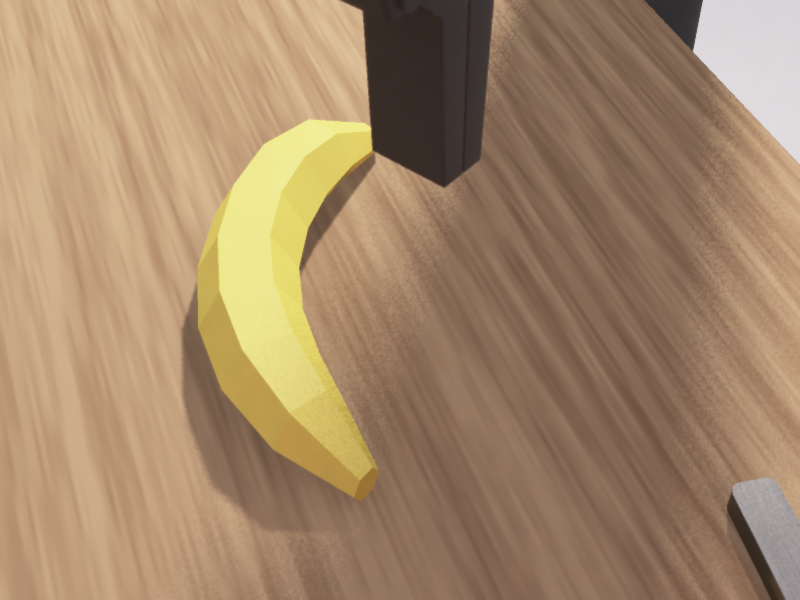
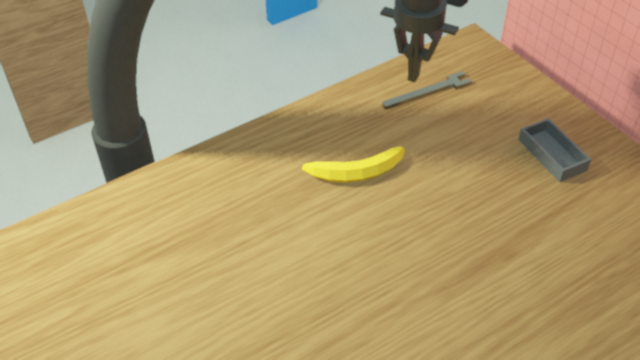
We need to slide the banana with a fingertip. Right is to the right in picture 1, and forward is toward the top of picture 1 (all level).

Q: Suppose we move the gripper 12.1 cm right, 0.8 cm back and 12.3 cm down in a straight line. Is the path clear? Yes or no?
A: Yes
